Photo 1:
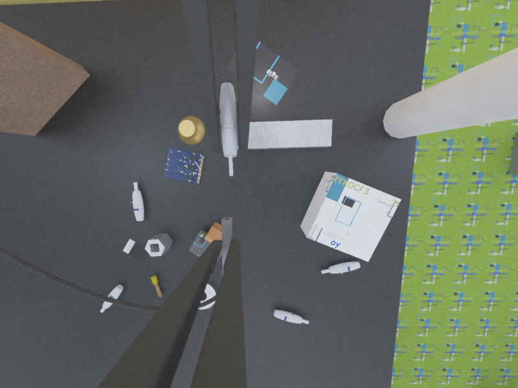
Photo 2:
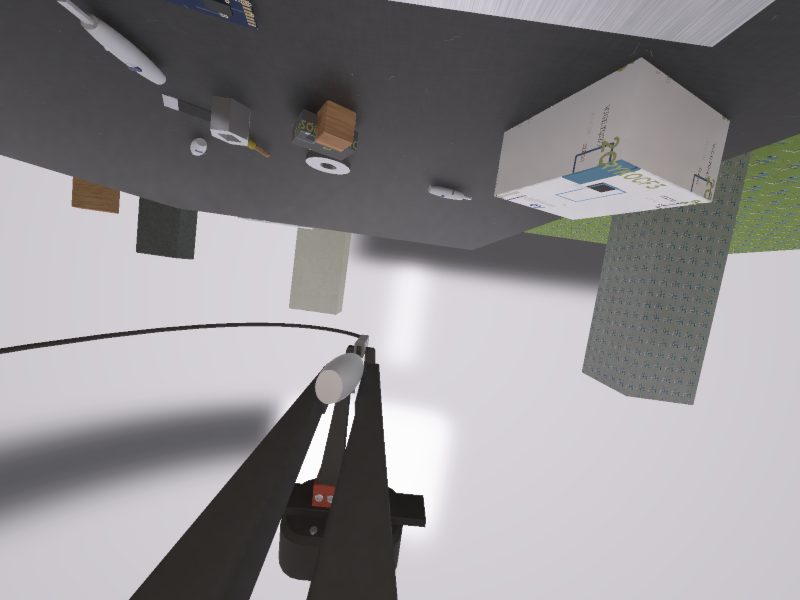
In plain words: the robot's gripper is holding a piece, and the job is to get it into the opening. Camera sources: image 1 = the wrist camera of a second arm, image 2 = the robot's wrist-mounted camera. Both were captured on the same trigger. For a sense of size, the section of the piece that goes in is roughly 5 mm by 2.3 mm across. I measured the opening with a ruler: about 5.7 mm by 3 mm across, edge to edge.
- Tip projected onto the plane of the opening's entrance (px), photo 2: [364, 351]
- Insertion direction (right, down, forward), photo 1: [0.00, 1.00, 0.08]
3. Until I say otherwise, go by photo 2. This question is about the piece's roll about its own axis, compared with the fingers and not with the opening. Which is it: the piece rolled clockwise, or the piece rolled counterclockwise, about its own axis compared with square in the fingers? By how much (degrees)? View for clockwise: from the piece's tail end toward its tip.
Unclear from this view: probably between 11° clockwise and 17° counterclockwise. A closer look or another angle would help.
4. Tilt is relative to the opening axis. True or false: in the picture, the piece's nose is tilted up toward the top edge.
False
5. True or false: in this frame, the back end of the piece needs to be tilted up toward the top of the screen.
False
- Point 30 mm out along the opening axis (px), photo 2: [351, 361]
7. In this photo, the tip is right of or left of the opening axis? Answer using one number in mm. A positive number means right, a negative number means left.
+3
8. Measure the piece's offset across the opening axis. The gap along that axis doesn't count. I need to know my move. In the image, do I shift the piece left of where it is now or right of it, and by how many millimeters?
Left of it, 3 mm
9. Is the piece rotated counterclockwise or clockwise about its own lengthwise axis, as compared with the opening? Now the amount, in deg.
Can't tell exactly from this view: somewhere between 16° clockwise and 11° counterclockwise. A closer look or another angle would help.
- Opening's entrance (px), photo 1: [226, 218]
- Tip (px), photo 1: [231, 175]
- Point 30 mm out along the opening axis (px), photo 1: [226, 173]
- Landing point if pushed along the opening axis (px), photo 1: [231, 218]
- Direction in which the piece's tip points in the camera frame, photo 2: [0.01, 0.09, 1.00]
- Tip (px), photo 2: [358, 362]
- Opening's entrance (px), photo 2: [358, 350]
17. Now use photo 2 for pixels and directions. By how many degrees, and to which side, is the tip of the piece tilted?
2° to the right
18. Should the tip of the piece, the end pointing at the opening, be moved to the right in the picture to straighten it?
No
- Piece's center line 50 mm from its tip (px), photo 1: [227, 100]
